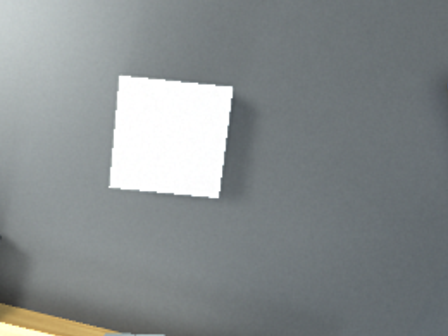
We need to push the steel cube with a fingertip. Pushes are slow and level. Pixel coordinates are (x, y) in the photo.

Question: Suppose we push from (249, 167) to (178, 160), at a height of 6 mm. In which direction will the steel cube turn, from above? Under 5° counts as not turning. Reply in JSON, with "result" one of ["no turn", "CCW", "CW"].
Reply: {"result": "CW"}
